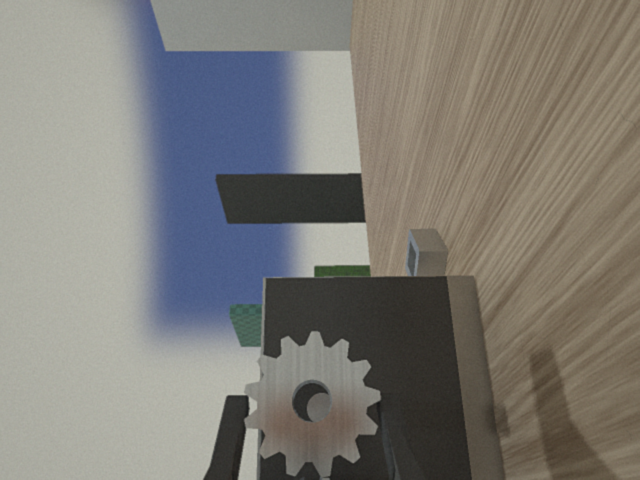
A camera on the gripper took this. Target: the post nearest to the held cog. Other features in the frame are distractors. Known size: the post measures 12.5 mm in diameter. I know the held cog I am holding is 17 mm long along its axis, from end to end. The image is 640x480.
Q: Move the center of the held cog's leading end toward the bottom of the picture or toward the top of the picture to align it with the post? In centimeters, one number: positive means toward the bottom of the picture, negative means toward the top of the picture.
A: +0.18

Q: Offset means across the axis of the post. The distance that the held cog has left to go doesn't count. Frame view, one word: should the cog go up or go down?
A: down

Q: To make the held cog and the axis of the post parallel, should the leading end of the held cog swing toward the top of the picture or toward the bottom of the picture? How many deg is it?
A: 0 degrees

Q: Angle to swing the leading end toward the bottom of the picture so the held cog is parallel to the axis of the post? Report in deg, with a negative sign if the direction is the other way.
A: 0
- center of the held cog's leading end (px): (312, 402)
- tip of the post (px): (321, 408)
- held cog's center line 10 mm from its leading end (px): (312, 401)
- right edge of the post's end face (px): (336, 408)
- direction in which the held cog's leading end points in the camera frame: [-0.01, 0.37, 0.93]
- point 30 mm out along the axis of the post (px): (323, 407)
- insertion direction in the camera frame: [-0.01, 0.37, 0.93]

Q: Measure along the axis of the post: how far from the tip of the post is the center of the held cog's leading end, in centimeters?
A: Can't tell exactly from nearly end-on: roughly 2.80 to 4.80 cm. A look from the side would help.
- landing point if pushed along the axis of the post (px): (312, 404)
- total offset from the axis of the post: 0.44 cm
